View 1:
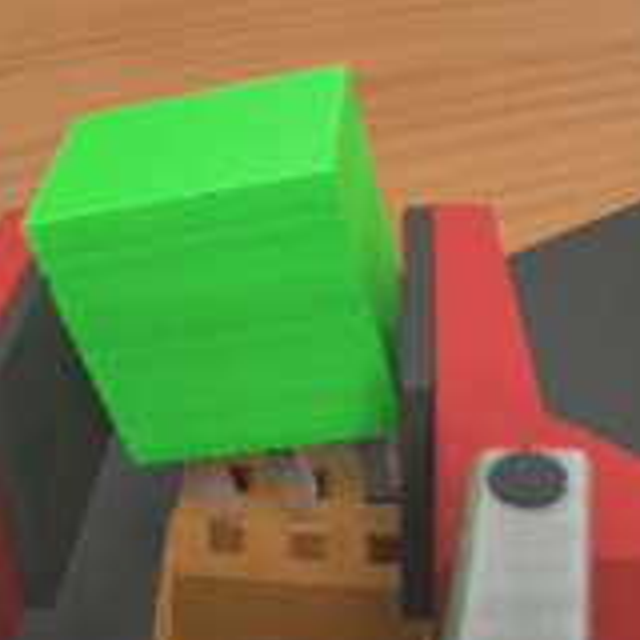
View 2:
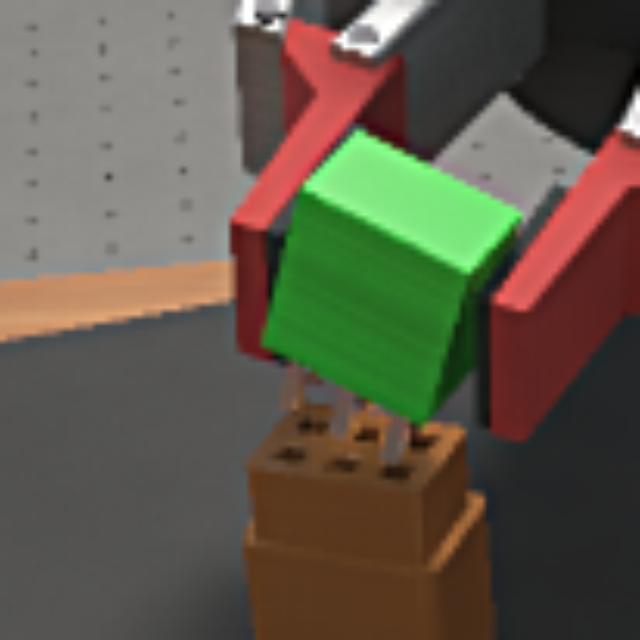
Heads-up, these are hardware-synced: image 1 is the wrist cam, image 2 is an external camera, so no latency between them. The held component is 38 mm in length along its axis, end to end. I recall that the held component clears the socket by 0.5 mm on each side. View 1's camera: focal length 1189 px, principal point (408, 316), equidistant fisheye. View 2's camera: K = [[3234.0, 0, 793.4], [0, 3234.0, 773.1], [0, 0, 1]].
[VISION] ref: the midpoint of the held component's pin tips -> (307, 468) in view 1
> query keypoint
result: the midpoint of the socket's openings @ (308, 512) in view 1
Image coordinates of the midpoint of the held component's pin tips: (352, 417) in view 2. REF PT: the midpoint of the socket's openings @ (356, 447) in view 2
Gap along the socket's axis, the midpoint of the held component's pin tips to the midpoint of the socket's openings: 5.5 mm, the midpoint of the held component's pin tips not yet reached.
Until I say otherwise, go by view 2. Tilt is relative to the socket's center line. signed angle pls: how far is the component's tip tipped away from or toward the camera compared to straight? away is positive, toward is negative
+10°

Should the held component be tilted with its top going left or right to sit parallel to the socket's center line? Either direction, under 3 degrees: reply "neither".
Left

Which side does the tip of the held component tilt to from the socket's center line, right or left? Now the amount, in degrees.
Left, 16 degrees

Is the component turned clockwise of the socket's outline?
Yes.

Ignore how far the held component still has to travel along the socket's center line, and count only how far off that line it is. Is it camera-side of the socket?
Yes.

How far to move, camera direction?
1 mm away from the camera.

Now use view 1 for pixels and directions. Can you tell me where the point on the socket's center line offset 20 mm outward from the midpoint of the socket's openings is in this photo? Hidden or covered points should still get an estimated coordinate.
(324, 367)

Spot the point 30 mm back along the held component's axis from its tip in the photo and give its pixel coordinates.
(217, 222)

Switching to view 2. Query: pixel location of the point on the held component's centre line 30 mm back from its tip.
(399, 249)

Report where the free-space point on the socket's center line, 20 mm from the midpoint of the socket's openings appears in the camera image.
(342, 323)

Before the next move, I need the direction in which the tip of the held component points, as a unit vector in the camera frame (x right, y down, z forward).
[-0.30, 0.67, 0.68]

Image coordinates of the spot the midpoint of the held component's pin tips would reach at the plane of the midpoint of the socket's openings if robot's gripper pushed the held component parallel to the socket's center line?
(356, 451)

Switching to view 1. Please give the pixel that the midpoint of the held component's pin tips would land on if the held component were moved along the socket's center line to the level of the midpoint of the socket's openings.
(303, 505)

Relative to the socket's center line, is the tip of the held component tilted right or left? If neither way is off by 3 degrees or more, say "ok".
Right

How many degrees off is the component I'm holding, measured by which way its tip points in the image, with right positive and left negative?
19°
